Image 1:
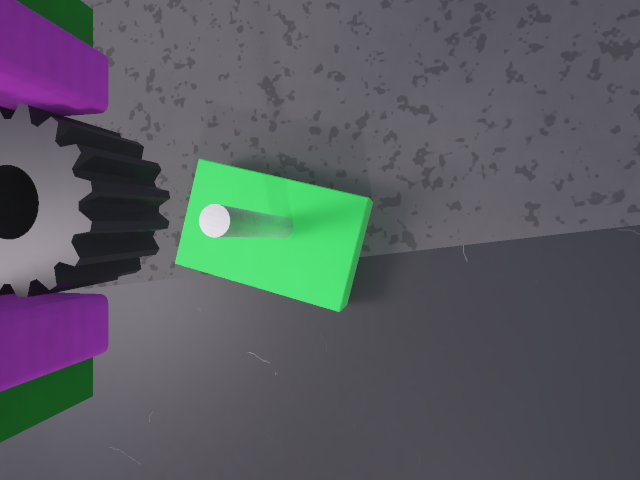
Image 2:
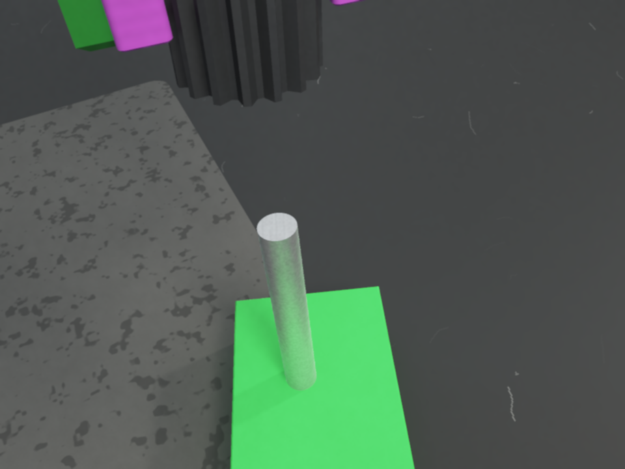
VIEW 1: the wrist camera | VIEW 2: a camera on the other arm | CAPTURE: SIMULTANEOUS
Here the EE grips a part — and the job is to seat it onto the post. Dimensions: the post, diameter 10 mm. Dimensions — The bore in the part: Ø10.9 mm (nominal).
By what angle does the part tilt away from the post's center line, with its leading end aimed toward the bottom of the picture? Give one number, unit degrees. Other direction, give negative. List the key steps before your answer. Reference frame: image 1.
Leading end at [103, 206]
10 mm back along its center line: [59, 204]
If it were straight, that would be at [58, 201]
The difference has a component of 2.8 px toward the bottom of the picture
At about 5.96 px/mm, that's 2.8 / 5.96 = 0.5 mm
Its tail end leans asin(0.5 / 10) = 3° that way, so its leading end points toward the top of the picture
Final answer: -3
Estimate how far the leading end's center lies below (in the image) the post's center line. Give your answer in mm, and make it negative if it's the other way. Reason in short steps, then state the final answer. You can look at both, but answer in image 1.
Leading end at [103, 206], post at [214, 220]
Gap along the axis ≈ 43.8 mm
Pushed straight on, it lands at [211, 218]
Its miss has a component of 1.8 px toward the top of the picture
Scale that way ≈ 3.35 px/mm
Offset = 1.8 / 3.35 = 0.5 mm
Final answer: -0.5
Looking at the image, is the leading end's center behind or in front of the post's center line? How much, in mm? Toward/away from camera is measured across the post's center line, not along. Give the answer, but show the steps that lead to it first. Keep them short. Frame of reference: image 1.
Image 1: leading end at [103, 206], post at [214, 220]
Image 2: leading end at [249, 68], post at [277, 226]
Let g be the gap along the axis, d the offset away from image 1's camera, and s the offset downward in image 1
s ≈ -0.5 mm
In image 1 it looks 20.9 mm out along the axis: 0.46 g + 0.89 d = 20.9
In image 2 it looks 31.2 mm out along the axis: 0.73 g - 0.68 d + 0.04 s = 31.2
Solving: g = 43.6 mm, d = 0.9 mm
Final answer: behind, 0.9 mm
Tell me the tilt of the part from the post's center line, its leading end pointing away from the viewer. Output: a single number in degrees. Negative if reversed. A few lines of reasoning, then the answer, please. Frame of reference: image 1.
Leading end at [103, 206]
10 mm back along its center line: [59, 204]
If it were straight, that would be at [58, 201]
The difference has a component of 1.0 px toward the viewer
At about 5.0 px/mm, that's 1.0 / 5.0 = 0.2 mm
Its tail end leans asin(0.2 / 10) = 1° that way, so its leading end points away from the viewer
Final answer: 1
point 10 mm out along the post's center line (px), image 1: [197, 218]
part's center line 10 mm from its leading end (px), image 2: [243, 17]
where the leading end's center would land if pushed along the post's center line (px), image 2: [275, 229]
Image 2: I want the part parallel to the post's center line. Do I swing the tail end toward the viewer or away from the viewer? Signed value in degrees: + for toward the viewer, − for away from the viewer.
1
